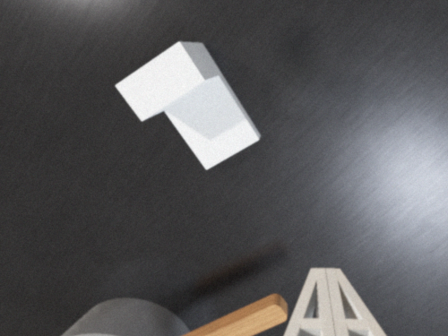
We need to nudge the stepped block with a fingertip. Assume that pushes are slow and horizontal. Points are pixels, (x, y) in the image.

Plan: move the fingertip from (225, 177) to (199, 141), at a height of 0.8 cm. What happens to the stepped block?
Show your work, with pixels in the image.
In the image, it goes mostly up.
The center of mass is at (189, 95). Projected to the push's height, it's at (193, 93).
The push's line passes left of the center of mass.
Pushing up, left of the center of mass, turns it clockwise.
Answer: It slides, and turns clockwise by about 10° (seen from above).
